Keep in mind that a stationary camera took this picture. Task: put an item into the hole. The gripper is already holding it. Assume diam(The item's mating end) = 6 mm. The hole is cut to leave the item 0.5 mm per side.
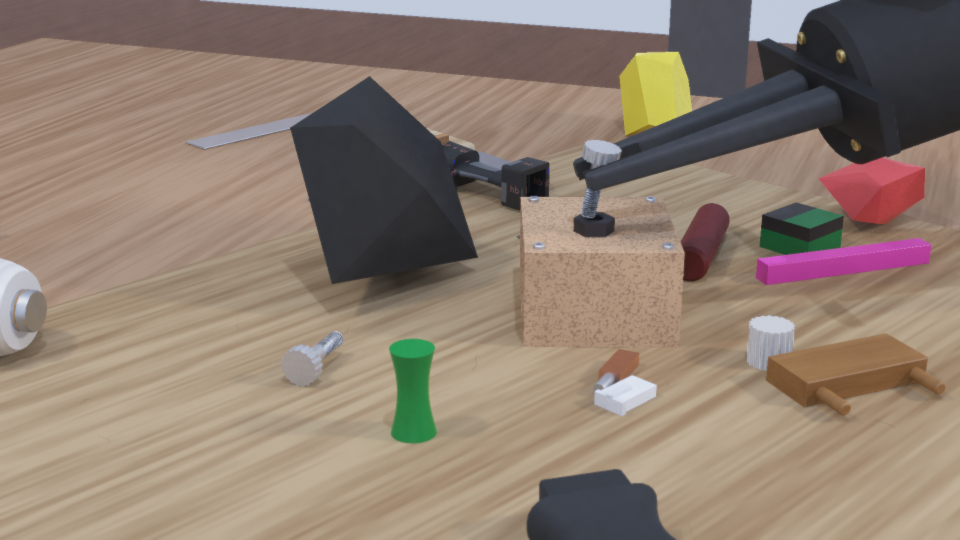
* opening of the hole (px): [594, 217]
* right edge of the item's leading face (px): [595, 216]
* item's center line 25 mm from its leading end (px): [600, 155]
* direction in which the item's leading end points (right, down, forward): [-0.17, 0.89, 0.43]
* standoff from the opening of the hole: 0.9 mm
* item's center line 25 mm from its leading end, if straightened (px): [589, 153]
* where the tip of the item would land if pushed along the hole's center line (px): [587, 217]
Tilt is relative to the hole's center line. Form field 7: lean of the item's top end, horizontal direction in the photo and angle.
Right, 10°
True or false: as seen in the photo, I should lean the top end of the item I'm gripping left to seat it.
True
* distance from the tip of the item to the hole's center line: 2.6 mm
